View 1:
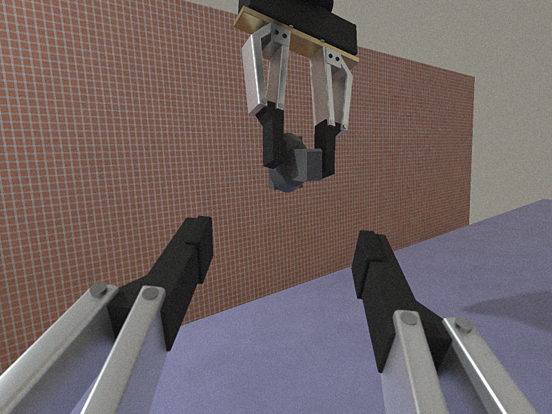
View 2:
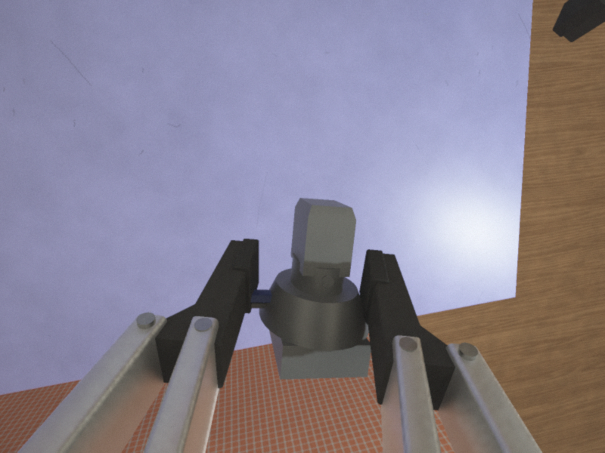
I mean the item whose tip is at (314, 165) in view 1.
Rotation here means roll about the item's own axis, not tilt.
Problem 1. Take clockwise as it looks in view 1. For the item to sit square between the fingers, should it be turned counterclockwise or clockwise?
Clockwise
